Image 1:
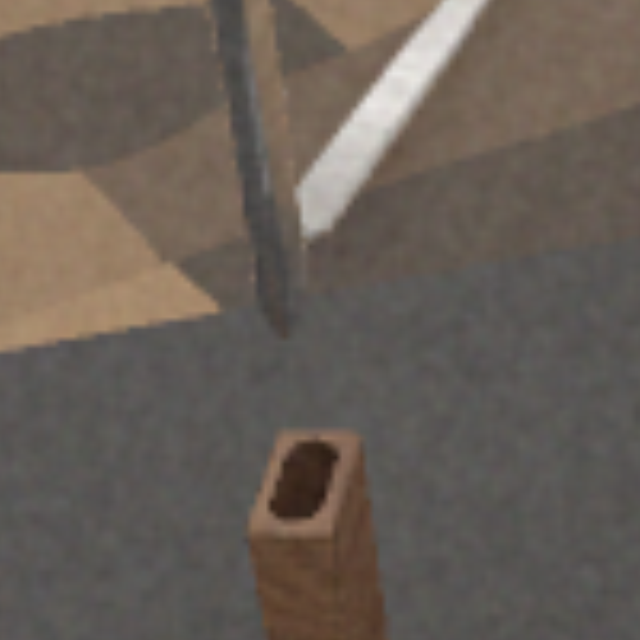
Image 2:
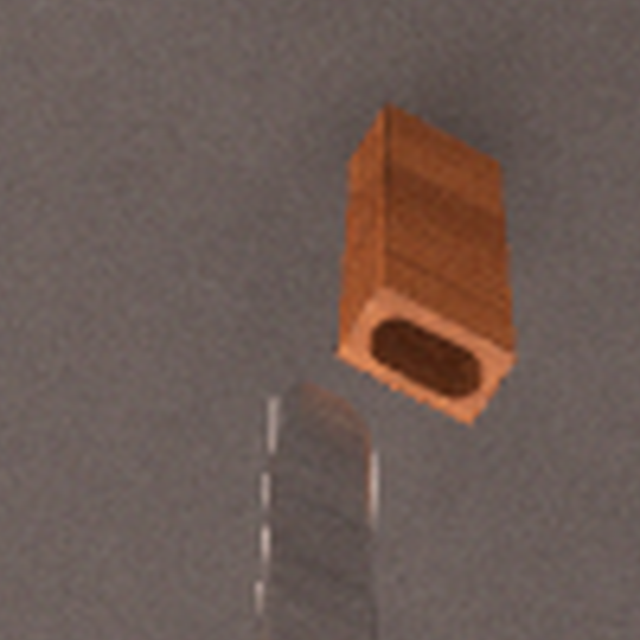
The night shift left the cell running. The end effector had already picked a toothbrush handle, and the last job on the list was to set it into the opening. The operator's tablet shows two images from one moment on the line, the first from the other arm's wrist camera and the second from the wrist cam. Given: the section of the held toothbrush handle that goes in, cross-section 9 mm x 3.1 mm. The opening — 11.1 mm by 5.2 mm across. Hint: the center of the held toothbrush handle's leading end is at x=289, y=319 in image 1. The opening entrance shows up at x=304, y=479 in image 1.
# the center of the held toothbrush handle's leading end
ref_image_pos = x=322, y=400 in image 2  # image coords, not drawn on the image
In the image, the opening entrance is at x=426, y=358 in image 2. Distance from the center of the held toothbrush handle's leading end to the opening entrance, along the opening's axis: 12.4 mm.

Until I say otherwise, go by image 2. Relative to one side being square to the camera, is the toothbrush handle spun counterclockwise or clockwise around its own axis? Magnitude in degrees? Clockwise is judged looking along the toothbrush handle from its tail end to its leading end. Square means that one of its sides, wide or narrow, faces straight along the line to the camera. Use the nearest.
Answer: Clockwise, 28°
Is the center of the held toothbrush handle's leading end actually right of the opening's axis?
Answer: No
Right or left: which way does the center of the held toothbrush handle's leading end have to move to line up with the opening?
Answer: Right
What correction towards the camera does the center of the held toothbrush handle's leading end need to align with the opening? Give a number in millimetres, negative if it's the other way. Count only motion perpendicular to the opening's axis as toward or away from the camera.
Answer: -2
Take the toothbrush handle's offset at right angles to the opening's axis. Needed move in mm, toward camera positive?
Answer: -2 mm
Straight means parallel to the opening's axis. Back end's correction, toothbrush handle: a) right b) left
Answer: b
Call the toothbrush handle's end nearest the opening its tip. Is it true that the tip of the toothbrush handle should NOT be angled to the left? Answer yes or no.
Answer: yes
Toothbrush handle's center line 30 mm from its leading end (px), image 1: x=248, y=58
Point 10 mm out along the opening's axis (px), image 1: x=291, y=402
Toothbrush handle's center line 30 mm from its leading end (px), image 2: x=318, y=607
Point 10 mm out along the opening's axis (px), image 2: x=426, y=414
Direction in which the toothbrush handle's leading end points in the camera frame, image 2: [-0.01, -0.42, 0.91]
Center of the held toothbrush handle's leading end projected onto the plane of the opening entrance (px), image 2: x=327, y=330
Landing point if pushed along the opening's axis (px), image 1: x=304, y=415
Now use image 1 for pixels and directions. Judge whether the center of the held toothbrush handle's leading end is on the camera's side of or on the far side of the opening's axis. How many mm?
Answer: Far side, 9 mm
